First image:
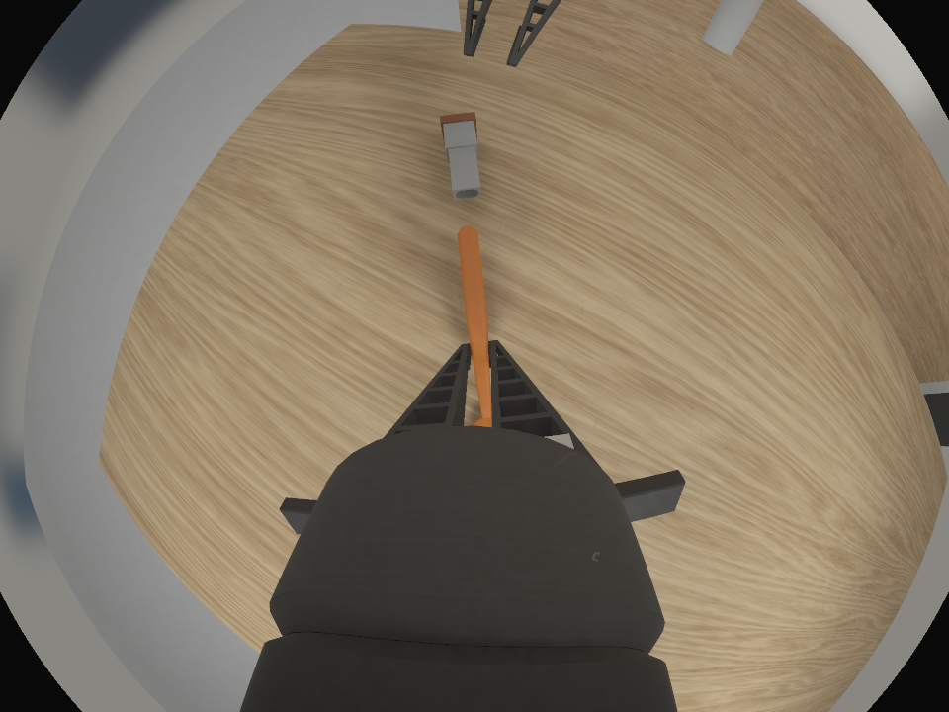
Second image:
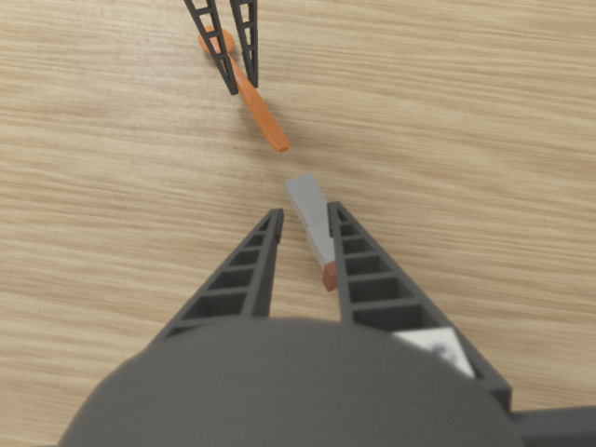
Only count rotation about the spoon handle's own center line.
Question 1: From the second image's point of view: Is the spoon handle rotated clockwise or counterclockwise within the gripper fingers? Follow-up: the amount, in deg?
0.3° clockwise
